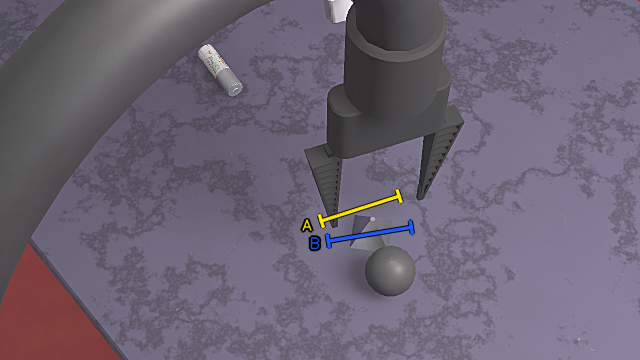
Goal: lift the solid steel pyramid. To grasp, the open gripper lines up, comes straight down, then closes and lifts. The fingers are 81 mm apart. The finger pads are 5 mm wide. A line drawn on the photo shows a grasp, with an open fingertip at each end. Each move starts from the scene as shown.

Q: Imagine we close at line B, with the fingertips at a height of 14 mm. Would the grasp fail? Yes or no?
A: Yes

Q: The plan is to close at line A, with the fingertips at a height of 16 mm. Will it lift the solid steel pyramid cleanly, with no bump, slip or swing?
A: No.
